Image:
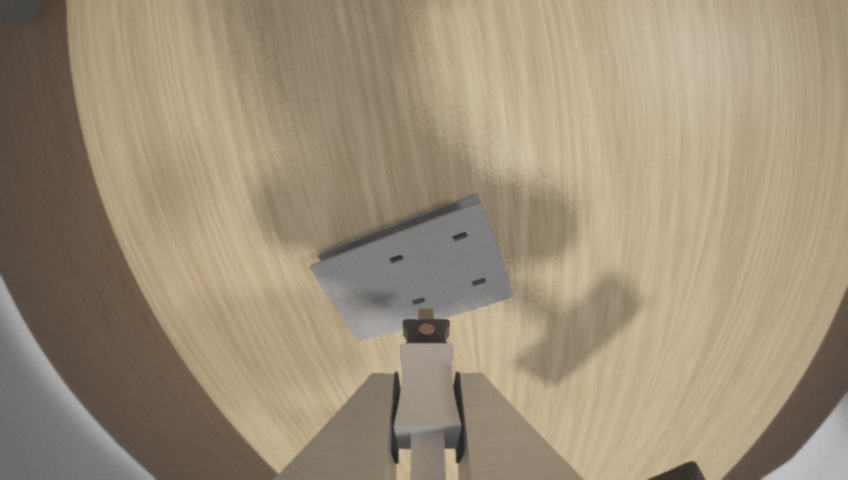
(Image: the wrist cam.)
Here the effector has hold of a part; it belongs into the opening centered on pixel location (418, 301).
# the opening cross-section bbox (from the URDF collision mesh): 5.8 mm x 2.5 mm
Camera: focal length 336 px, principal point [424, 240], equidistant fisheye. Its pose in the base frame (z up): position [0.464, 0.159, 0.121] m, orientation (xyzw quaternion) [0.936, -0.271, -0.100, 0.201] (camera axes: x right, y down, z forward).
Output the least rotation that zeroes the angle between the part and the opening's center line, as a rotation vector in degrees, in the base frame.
[-2, -4, 0]
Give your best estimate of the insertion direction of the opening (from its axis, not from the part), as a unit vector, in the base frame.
[0.00, 0.00, -1.00]
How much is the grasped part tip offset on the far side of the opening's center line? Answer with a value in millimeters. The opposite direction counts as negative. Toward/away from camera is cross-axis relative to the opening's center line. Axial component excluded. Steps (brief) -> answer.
Tip at [426, 310], opening at [418, 301]
Gap along the axis ≈ 15.9 mm
Pushed straight in, it lands at [428, 285]
Its miss has a component of 16.9 px toward the camera
Scale that way ≈ 2.07 px/mm
Offset = 16.9 / 2.07 = 8.2 mm
Final answer: -8.2
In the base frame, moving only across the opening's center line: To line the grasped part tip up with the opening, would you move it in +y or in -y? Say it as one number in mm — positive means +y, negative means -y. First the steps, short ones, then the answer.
Move right ≈ -3.4 mm, along [0.77, -0.64, 0.00]
Move away from the camera ≈ 8.2 mm, along [-0.64, -0.77, 0.00]
y: -3.4 × -0.64 + 8.2 × -0.77 = -4.1 mm
Final answer: -4.1
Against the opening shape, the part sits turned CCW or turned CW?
CW
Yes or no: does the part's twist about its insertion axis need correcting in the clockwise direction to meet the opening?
No
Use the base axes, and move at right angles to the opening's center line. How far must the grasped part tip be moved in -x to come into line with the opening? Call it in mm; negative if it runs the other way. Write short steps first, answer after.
Move right ≈ -3.4 mm, along [0.77, -0.64, 0.00]
Move away from the camera ≈ 8.2 mm, along [-0.64, -0.77, 0.00]
x: -3.4 × 0.77 + 8.2 × -0.64 = -7.9 mm
Final answer: 7.9
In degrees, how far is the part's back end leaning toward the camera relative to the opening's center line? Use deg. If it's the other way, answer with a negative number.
1
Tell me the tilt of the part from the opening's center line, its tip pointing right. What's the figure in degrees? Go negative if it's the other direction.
-4
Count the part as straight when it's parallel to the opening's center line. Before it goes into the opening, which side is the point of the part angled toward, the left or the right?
It's angled toward the left.
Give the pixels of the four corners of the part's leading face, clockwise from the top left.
[418, 308], [433, 308], [433, 312], [418, 312]
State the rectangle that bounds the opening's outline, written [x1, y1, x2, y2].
[411, 297, 425, 305]
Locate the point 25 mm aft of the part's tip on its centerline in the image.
[426, 361]
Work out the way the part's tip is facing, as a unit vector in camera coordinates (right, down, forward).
[0.00, -0.42, 0.91]
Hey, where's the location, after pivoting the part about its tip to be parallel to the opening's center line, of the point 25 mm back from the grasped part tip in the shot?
[419, 361]
